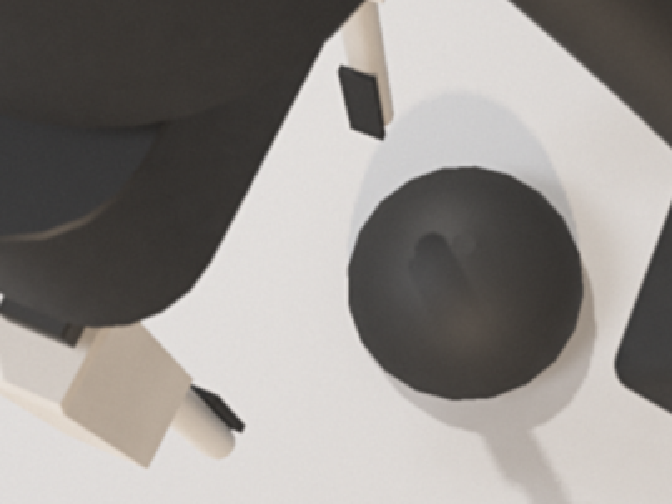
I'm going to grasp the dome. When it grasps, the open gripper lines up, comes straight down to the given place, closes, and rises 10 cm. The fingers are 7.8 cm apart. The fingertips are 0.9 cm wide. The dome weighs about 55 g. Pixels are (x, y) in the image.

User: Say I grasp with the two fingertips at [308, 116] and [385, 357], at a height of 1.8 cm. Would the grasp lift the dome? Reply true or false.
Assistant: false
